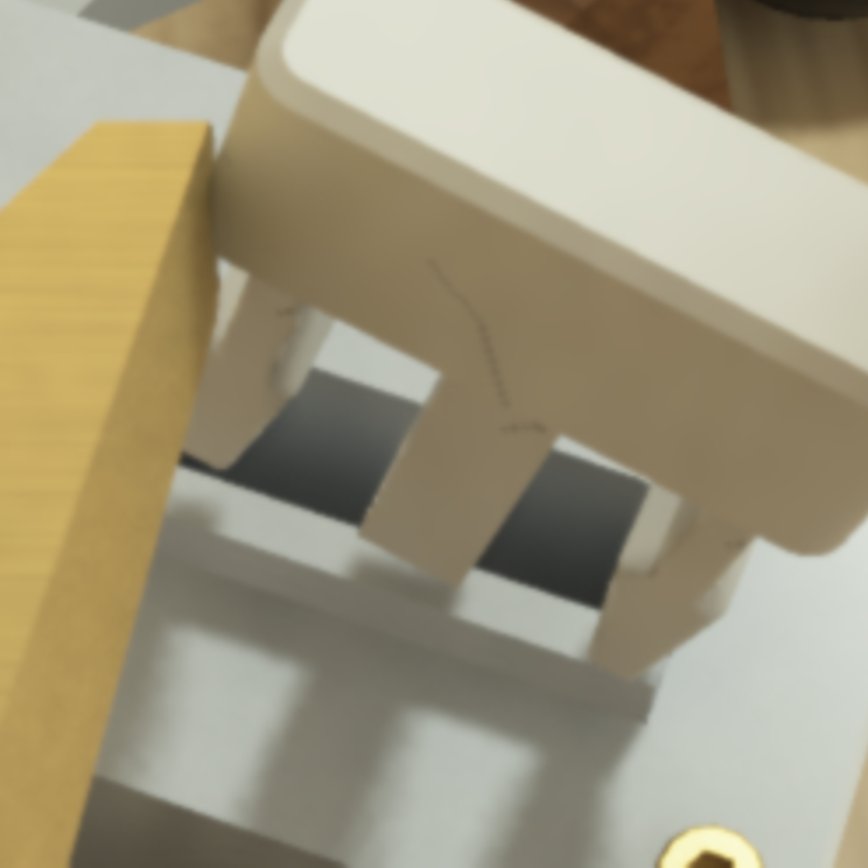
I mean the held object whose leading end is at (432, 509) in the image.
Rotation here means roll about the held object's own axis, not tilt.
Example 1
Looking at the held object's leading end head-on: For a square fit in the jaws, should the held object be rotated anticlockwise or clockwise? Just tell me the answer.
clockwise

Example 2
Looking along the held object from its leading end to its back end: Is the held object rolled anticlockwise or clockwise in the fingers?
anticlockwise

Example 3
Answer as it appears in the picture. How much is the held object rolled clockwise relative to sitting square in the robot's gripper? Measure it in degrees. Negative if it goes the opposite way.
23

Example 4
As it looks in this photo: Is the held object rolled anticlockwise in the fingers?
no
